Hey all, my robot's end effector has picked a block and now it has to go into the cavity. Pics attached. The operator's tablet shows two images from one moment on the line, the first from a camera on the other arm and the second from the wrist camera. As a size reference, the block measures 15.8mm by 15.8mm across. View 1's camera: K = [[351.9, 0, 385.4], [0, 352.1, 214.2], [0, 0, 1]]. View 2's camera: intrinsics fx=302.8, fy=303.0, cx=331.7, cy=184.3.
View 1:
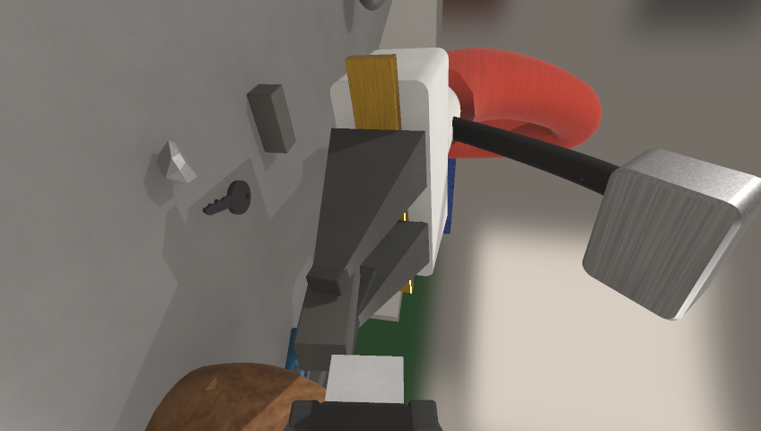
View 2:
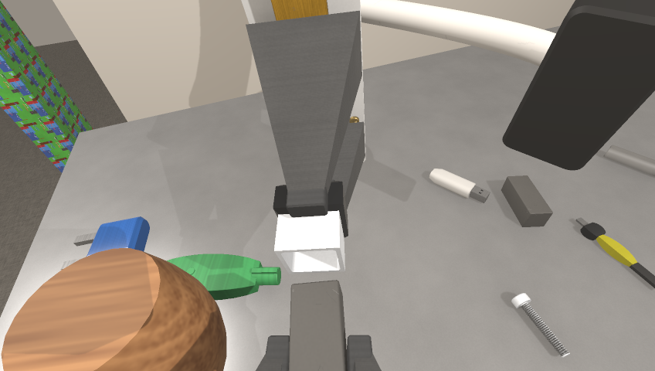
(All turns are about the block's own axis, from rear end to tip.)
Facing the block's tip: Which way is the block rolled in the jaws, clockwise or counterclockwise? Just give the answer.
Clockwise
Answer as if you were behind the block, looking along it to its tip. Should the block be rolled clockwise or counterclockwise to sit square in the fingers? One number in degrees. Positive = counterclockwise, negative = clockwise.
-6
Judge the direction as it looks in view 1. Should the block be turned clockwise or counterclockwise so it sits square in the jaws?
Counterclockwise
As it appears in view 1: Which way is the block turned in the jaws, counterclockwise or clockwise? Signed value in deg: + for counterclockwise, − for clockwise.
-6
